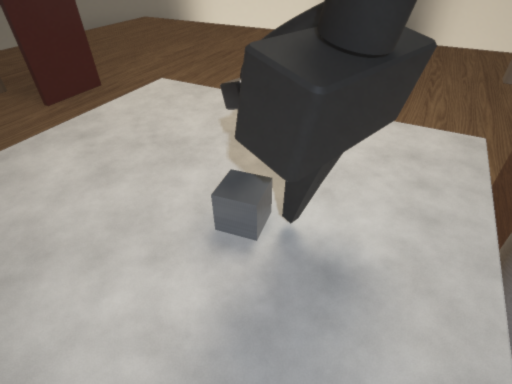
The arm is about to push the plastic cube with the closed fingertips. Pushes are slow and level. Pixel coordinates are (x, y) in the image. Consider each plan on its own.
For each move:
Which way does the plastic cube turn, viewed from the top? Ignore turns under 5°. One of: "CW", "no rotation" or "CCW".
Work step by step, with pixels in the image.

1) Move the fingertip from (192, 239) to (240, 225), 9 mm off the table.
Center of mass: (243, 204)
Looking along the push, its line passes 15 mm right of the center of mass.
Pushing on the right turns it counterclockwise.
Answer: CCW

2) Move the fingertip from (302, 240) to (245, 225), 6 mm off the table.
Center of mass: (243, 204)
Looking along the push, its line passes 12 mm left of the center of mass.
Pushing on the left turns it clockwise.
Answer: CW

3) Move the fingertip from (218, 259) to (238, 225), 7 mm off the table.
Center of mass: (243, 204)
The line of the push goes through the center of mass.
That leaves almost no lever to turn it.
Answer: no rotation
